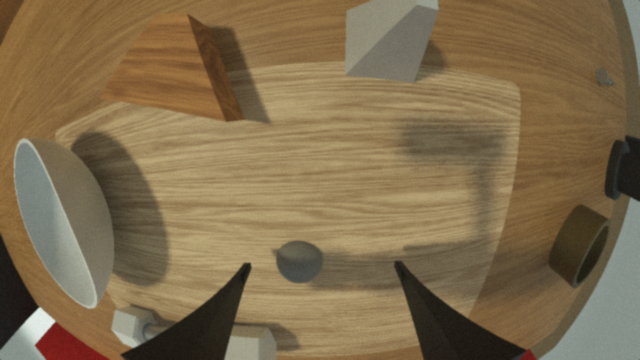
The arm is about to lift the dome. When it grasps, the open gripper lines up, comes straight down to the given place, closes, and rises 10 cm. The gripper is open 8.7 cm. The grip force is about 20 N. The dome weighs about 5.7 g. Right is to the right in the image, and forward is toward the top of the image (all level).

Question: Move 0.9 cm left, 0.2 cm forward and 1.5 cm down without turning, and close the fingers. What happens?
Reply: A finger catches its edge, and pushes it aside.

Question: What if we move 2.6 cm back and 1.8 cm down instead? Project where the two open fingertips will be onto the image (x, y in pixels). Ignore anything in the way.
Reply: (262, 277) and (381, 276)

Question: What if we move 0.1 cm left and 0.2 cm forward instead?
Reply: (249, 262) and (392, 261)
